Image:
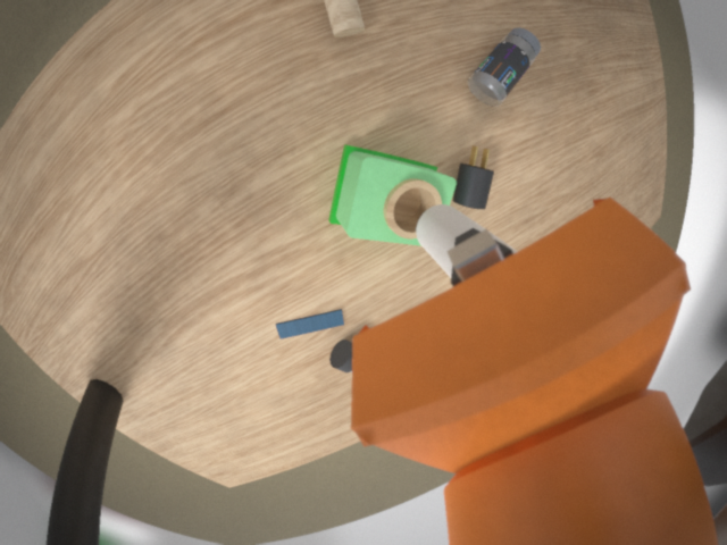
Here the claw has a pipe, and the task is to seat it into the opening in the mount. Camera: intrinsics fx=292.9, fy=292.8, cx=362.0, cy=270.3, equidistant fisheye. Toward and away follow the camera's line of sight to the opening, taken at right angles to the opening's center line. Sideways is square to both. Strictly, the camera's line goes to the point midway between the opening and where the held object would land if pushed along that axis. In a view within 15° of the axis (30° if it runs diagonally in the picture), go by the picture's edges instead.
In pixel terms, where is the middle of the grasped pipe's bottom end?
(439, 228)

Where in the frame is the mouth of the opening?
(415, 210)

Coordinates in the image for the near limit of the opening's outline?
(398, 198)

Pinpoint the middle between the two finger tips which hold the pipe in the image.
(481, 264)

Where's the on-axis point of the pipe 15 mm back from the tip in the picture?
(451, 238)

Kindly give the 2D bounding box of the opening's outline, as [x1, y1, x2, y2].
[393, 187, 436, 232]

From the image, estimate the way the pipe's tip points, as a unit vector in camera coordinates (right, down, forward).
[-0.20, -0.48, 0.86]

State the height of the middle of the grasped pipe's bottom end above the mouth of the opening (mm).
32.3 mm

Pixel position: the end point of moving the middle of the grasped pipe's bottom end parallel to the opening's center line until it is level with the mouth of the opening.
(415, 211)
